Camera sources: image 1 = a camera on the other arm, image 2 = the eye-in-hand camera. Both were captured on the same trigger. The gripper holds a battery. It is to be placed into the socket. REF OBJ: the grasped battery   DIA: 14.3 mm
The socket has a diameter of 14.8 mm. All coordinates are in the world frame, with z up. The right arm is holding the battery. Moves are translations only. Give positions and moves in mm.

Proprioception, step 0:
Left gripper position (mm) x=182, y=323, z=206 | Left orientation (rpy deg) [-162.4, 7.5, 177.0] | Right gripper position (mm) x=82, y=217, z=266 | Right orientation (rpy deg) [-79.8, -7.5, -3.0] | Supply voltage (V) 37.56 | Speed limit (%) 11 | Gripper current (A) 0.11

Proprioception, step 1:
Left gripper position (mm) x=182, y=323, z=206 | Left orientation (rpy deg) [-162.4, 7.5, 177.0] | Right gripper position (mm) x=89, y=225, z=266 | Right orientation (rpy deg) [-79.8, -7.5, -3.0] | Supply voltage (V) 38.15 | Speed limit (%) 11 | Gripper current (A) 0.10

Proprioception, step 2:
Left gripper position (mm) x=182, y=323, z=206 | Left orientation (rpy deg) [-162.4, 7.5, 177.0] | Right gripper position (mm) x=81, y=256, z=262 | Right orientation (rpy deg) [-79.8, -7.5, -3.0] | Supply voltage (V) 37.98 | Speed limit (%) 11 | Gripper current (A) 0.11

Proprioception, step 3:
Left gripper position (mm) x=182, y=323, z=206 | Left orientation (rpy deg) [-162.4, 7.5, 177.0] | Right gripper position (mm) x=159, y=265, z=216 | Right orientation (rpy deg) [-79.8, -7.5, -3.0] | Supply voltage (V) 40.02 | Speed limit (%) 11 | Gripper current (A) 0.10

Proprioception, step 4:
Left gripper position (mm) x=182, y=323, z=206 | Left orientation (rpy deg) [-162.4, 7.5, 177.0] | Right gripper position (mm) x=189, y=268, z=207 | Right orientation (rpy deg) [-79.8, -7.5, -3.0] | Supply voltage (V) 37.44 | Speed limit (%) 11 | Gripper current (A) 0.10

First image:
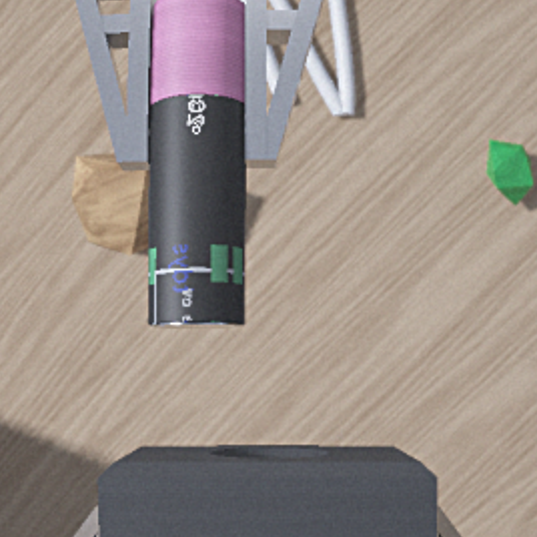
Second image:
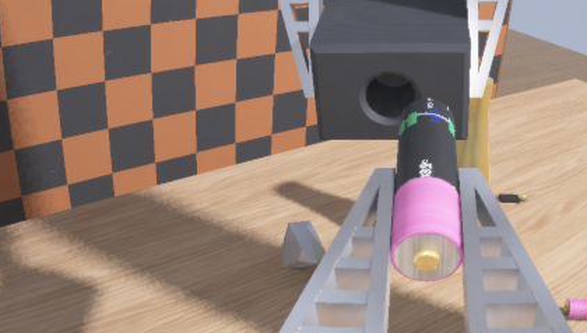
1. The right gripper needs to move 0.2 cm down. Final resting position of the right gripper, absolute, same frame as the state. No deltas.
x=189, y=268, z=205
